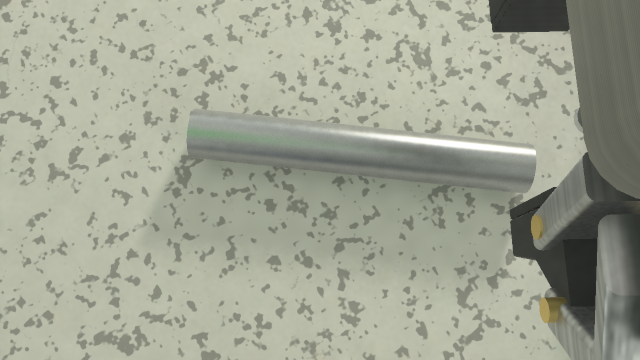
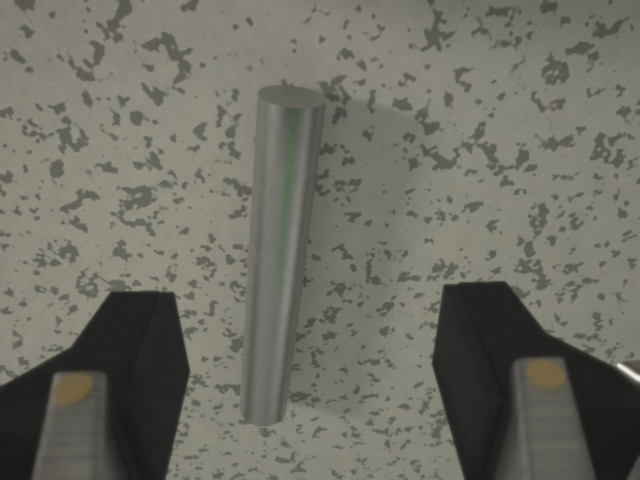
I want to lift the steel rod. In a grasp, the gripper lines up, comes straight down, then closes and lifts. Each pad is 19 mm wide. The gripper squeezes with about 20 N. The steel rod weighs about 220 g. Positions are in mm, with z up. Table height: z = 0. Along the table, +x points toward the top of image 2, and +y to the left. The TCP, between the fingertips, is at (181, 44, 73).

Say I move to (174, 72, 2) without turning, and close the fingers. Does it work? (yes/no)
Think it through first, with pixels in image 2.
Open fingertips: (132, 183) and (284, 179)
Their height above the table: 2 mm
Way in: a finger hits the steel rod at (285, 174).
Answer: no
